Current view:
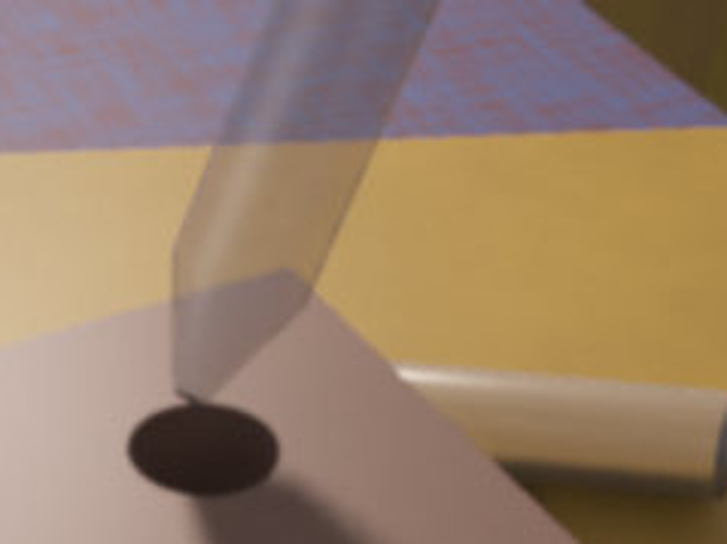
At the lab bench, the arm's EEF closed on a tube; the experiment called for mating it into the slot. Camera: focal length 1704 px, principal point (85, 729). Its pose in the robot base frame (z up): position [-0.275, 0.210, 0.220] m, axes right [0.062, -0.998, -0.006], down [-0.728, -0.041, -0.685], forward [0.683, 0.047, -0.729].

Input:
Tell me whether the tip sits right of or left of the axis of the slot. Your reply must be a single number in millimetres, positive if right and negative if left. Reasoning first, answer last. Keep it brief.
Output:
Tip at (188, 397), slot at (203, 448)
Gap along the axis ≈ 7.3 mm
Pushed straight in, it lands at (187, 436)
Its miss has a component of 16.9 px left
Scale that way ≈ 6.52 px/mm
Offset = 16.9 / 6.52 = 2.6 mm
So: -2.6
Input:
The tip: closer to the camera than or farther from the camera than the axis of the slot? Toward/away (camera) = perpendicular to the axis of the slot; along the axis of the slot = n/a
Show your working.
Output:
Tip at (188, 397), slot at (203, 448)
Gap along the axis ≈ 7.3 mm
Pushed straight in, it lands at (187, 436)
Its miss has a component of 11.0 px farther from the camera
Scale that way ≈ 3.98 px/mm
Offset = 11.0 / 3.98 = 2.8 mm
So: Farther
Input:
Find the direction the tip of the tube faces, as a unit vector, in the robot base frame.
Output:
[-0.36, 0.35, -0.86]
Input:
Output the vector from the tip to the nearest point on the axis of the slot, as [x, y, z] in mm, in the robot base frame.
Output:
[-2.8, -2.6, 0.0]
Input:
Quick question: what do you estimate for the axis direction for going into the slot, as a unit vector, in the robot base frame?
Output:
[0.00, 0.00, -1.00]
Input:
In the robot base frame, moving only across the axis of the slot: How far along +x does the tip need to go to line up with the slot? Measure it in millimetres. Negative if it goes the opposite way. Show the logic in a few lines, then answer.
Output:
Move right ≈ 2.6 mm, along [-0.01, -1.00, 0.00]
Move farther from the camera ≈ -2.8 mm, along [1.00, -0.01, 0.00]
x: 2.6 × -0.01 + -2.8 × 1.0 = -2.8 mm
So: -2.8
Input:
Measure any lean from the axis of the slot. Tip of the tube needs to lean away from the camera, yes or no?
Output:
Yes
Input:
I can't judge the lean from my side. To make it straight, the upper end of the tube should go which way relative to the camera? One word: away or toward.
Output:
toward
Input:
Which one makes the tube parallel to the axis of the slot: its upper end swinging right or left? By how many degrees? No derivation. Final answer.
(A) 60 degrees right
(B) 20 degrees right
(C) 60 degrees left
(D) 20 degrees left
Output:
D
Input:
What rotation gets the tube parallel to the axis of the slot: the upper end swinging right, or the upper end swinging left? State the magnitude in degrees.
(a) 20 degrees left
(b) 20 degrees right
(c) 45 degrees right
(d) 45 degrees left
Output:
a
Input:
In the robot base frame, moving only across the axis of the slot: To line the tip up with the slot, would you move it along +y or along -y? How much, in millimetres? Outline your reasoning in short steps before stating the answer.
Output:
Move right ≈ 2.6 mm, along [-0.01, -1.00, 0.00]
Move farther from the camera ≈ -2.8 mm, along [1.00, -0.01, 0.00]
y: 2.6 × -1.0 + -2.8 × -0.01 = -2.6 mm
So: -y, 2.6 mm
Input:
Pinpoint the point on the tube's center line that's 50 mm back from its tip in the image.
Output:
(327, 67)
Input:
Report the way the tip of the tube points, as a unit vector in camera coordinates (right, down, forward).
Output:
[-0.36, 0.84, 0.40]
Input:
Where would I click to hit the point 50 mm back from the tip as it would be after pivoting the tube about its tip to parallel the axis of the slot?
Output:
(203, 79)
